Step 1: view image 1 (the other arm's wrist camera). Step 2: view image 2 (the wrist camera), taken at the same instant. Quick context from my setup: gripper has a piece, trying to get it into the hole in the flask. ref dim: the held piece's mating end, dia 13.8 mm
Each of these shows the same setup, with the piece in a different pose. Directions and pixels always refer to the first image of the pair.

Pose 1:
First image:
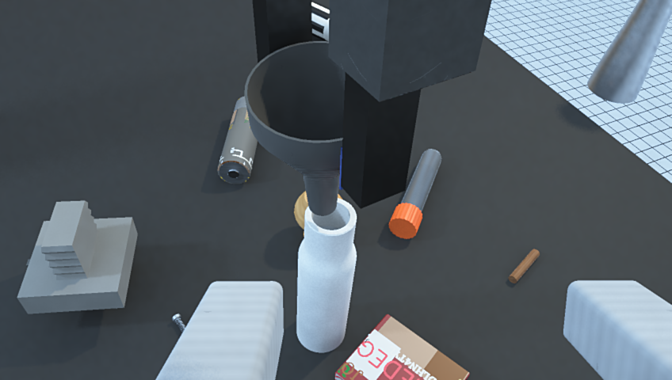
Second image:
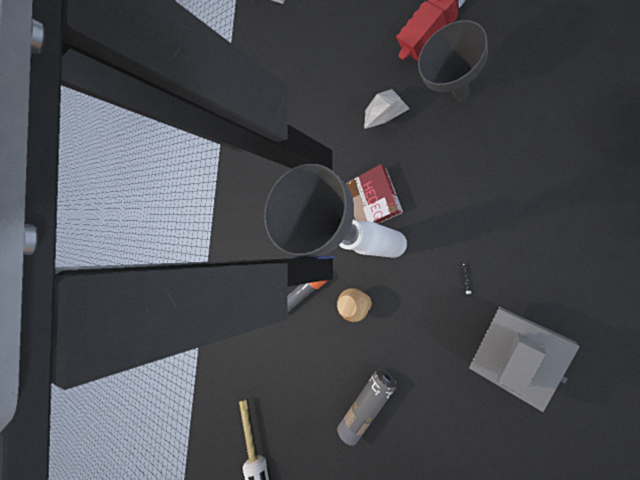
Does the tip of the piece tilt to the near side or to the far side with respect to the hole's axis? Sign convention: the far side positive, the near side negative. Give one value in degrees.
+7
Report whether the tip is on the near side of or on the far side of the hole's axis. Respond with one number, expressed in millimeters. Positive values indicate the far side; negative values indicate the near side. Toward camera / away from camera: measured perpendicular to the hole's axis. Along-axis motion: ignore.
-2.2
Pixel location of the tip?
(322, 204)
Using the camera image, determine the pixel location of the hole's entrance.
(330, 215)
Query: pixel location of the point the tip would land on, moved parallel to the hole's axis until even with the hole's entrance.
(321, 218)
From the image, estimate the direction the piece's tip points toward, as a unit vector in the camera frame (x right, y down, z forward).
[0.00, 0.61, 0.80]

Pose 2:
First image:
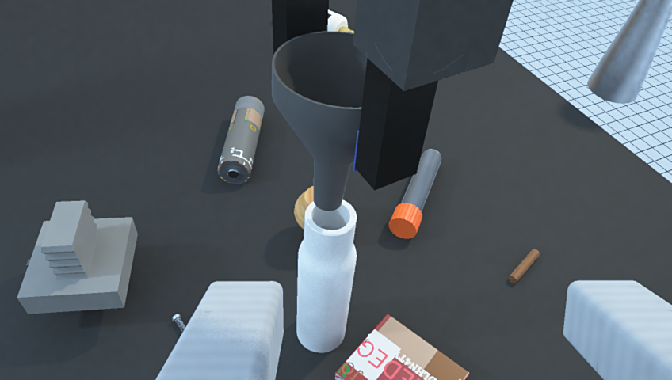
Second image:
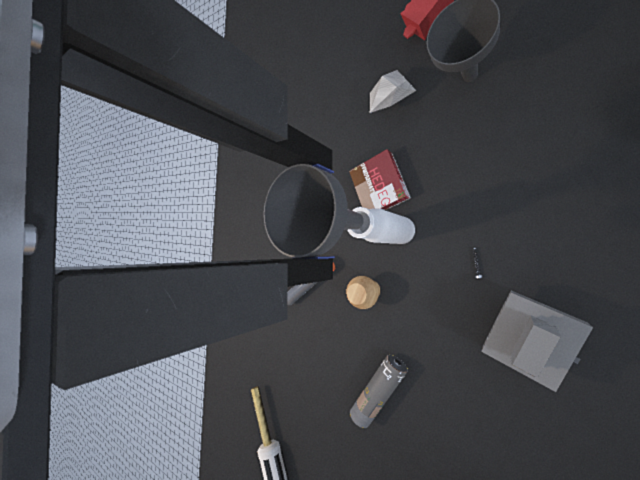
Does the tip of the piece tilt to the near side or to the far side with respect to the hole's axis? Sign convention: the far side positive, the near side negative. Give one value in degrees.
-1
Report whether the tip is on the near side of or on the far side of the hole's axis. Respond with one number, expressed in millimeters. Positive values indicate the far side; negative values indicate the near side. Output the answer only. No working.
-1.2
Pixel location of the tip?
(327, 200)
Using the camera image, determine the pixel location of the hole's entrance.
(330, 215)
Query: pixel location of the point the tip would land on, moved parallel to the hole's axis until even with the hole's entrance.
(326, 217)
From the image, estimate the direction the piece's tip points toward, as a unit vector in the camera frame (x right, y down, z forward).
[-0.10, 0.71, 0.70]

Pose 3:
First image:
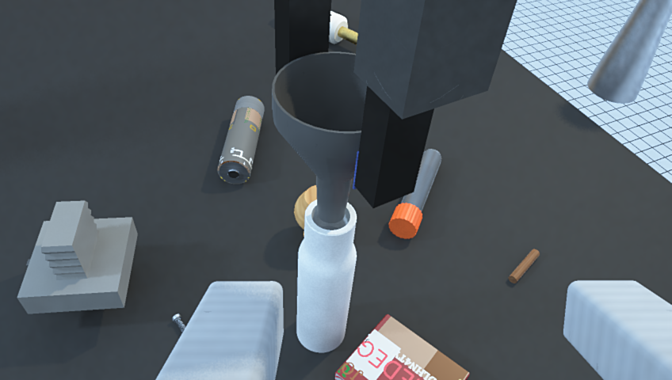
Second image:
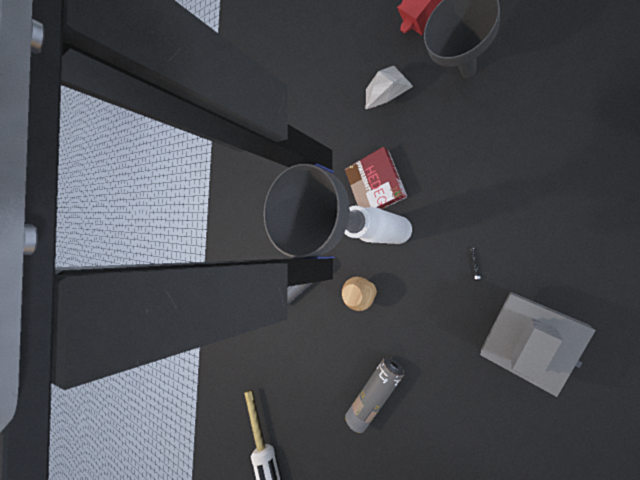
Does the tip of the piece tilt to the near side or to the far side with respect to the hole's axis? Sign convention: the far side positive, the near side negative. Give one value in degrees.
0
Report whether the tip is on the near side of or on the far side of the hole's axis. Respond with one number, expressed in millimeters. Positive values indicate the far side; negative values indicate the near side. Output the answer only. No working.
0.0
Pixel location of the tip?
(331, 212)
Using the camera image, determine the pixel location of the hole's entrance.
(330, 215)
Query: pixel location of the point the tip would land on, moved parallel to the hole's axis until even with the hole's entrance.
(330, 215)
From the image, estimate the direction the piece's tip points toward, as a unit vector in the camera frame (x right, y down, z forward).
[-0.06, 0.70, 0.71]

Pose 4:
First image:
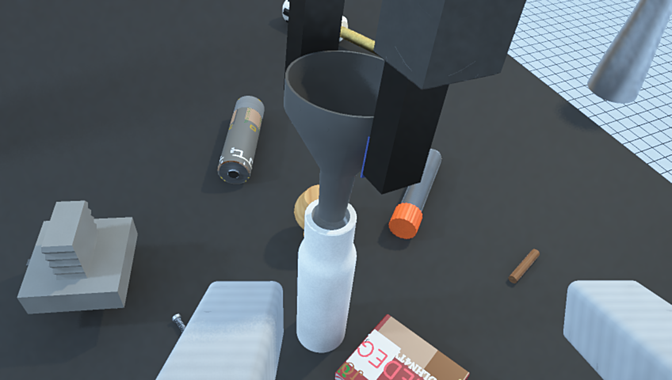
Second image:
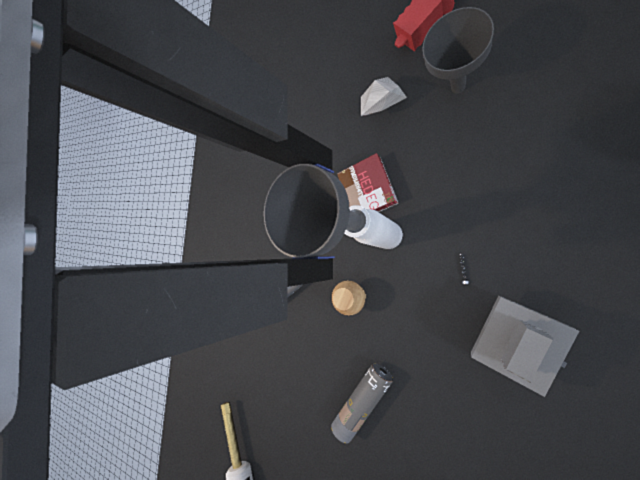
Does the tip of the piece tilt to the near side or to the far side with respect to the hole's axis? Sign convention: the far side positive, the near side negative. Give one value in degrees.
-6
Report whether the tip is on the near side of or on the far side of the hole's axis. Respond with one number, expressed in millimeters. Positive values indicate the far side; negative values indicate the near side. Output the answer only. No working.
+0.5
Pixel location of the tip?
(331, 213)
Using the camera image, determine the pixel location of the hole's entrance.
(330, 215)
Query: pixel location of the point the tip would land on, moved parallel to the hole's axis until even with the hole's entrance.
(331, 214)
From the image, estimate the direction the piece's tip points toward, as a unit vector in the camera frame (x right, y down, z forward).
[-0.12, 0.76, 0.64]

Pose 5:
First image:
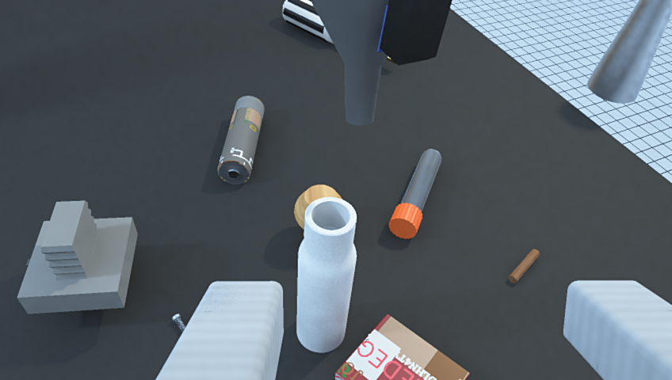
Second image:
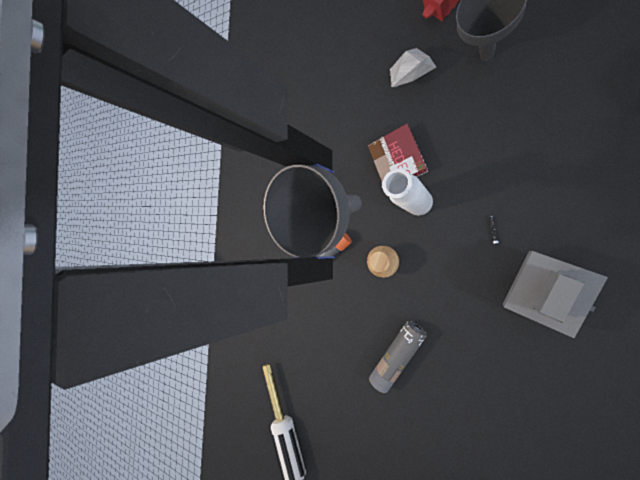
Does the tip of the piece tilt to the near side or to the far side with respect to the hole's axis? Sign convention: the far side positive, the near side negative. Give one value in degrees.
-13
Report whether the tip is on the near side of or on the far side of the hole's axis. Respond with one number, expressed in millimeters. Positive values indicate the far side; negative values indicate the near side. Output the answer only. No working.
+25.5
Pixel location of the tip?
(359, 119)
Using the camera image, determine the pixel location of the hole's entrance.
(330, 215)
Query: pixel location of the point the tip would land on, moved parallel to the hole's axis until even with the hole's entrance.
(353, 173)
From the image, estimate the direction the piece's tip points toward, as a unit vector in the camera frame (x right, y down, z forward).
[-0.03, 0.84, 0.53]
